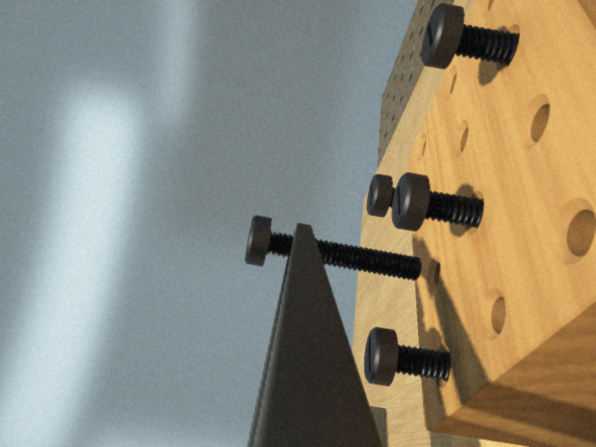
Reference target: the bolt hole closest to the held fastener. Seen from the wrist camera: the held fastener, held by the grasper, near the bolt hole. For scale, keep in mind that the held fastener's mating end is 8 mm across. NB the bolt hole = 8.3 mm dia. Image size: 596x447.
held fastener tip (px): x=417, y=269
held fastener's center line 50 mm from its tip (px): x=262, y=241
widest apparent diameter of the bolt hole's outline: 26 px
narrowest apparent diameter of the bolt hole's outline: 9 px
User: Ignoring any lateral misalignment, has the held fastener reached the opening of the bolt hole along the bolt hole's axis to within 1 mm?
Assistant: no
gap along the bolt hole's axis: 5.2 mm
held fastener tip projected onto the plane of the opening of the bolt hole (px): x=432, y=271
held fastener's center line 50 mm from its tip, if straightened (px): x=262, y=243
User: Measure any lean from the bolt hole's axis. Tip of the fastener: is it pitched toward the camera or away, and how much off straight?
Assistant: Away, 6°
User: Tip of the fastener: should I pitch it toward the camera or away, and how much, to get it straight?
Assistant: Toward, 6°
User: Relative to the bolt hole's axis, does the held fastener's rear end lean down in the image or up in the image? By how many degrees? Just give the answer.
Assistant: up, 1°
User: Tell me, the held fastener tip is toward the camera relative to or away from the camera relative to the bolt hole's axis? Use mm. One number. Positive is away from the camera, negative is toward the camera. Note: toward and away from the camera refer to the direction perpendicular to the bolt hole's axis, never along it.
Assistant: 0.8
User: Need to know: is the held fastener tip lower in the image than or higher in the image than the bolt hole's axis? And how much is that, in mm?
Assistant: higher, 0.6 mm
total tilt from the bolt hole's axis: 6°
